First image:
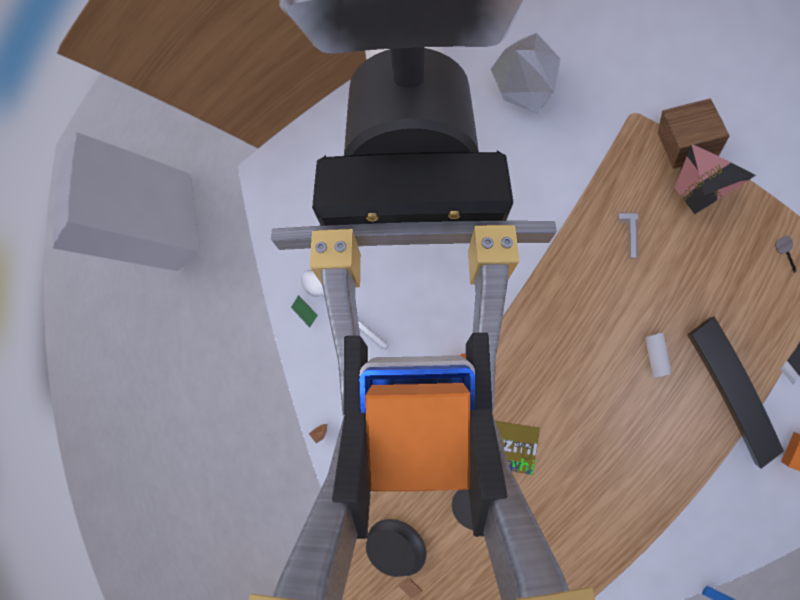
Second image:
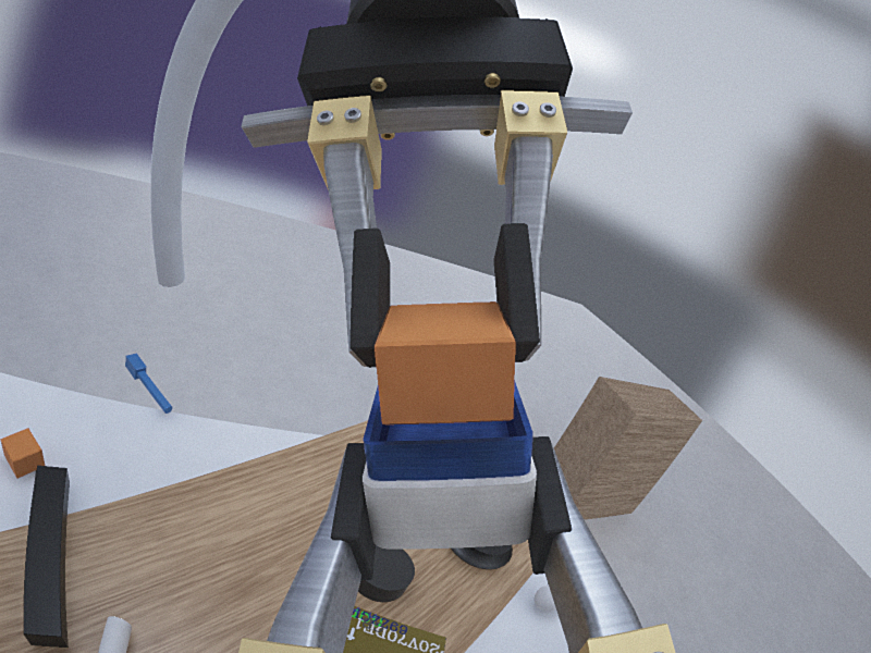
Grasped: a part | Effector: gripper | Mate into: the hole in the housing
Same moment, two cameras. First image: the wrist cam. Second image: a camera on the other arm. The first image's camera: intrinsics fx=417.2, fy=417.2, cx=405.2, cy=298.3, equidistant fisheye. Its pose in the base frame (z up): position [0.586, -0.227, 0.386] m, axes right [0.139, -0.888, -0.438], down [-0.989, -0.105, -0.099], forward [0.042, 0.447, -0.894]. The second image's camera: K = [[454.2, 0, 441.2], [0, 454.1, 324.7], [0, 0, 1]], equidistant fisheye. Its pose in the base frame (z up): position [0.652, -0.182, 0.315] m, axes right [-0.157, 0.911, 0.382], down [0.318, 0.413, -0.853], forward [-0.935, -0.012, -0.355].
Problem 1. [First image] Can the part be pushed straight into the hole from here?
Yes. It's lined up and straight, so guide it straight in.
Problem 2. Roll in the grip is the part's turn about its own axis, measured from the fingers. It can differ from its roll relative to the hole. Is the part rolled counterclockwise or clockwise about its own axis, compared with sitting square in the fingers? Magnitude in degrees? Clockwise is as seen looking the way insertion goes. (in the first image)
0.0°
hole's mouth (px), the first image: (418, 425)
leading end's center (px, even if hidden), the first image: (418, 427)
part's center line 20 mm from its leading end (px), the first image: (418, 445)
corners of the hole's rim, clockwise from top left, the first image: (369, 380), (465, 377), (465, 467), (372, 469)
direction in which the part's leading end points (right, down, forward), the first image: [0.02, 0.05, 1.00]
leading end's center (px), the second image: (446, 395)
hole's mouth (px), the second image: (446, 402)
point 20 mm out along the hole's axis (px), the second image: (444, 329)
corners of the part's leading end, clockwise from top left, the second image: (396, 373), (495, 370), (509, 420), (386, 424)
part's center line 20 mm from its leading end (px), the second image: (444, 320)
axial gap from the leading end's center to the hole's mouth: 2.1 mm
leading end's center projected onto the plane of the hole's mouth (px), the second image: (446, 402)
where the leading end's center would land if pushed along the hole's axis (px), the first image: (418, 425)
